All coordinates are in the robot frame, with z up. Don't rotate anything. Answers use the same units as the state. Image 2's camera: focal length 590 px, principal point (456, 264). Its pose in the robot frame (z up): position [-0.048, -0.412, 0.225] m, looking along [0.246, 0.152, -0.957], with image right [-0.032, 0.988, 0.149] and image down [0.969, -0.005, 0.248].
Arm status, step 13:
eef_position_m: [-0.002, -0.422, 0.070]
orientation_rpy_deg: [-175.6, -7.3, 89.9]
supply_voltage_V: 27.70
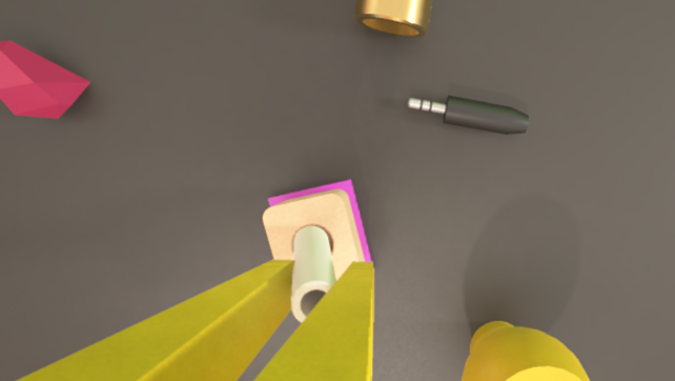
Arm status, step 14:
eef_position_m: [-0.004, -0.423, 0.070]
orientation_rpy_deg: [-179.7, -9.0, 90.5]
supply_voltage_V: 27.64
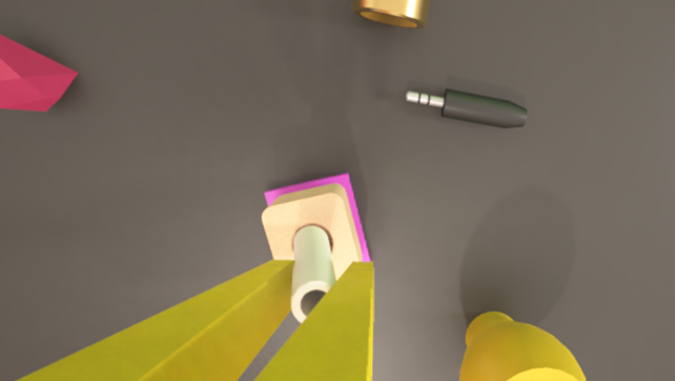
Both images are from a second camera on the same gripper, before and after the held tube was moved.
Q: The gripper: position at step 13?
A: [-0.002, -0.422, 0.070]
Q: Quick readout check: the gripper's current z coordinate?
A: 0.070
